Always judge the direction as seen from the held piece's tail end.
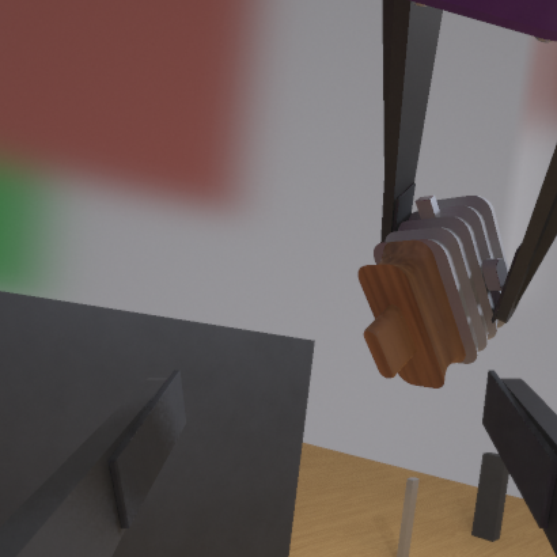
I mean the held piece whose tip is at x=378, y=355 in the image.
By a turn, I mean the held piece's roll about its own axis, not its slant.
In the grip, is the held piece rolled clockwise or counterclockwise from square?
Clockwise
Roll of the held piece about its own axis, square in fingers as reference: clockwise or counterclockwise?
Clockwise
